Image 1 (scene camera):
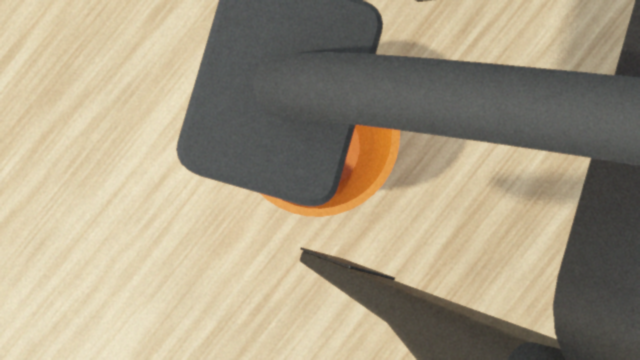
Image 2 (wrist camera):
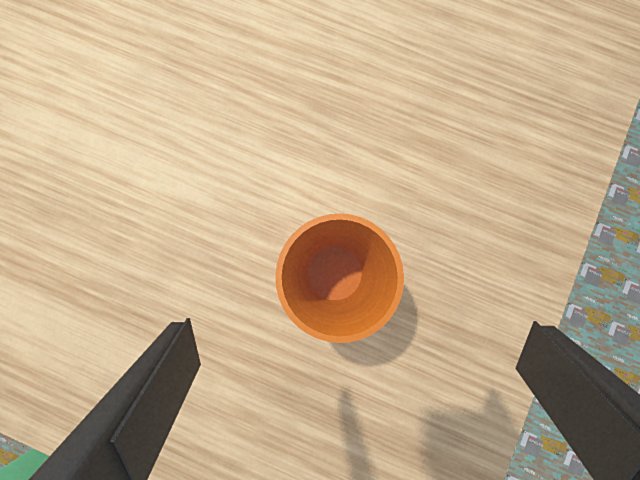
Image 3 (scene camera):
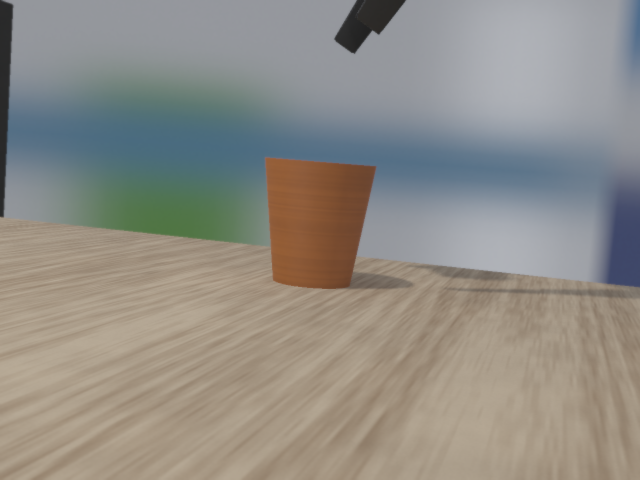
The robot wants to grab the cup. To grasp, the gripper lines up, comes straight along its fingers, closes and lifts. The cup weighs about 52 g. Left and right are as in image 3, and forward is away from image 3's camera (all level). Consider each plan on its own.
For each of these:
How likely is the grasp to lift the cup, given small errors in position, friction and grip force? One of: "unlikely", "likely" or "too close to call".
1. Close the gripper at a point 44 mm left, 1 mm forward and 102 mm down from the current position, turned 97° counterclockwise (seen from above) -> unlikely
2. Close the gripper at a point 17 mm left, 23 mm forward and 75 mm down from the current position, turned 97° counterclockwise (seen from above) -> unlikely
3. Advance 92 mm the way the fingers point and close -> unlikely
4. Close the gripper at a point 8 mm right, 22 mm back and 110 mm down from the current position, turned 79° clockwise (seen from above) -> unlikely
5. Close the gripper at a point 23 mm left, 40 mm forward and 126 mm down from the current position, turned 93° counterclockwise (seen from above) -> unlikely
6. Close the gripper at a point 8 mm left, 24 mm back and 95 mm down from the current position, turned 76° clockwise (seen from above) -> too close to call
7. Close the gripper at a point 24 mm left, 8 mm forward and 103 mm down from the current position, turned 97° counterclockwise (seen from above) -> likely
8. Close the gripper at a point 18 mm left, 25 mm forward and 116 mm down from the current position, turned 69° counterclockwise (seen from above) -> unlikely
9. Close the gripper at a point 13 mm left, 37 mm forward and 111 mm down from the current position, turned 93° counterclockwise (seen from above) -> unlikely
